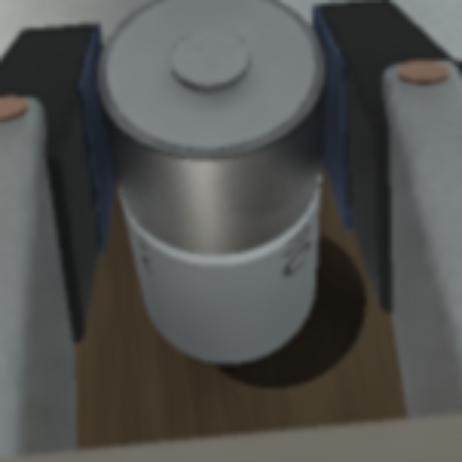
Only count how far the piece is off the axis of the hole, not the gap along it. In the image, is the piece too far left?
Yes

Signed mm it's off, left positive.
6 mm

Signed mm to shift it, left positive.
-6 mm

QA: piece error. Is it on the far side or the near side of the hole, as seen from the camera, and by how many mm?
Far side, 4 mm

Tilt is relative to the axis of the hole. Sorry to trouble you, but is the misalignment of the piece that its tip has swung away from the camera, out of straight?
Yes

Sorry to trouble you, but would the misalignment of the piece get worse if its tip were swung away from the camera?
Yes

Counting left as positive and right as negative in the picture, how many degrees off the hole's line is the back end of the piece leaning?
-8°

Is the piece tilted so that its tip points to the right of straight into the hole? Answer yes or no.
no

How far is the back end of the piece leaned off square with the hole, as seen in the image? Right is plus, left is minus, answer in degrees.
8°
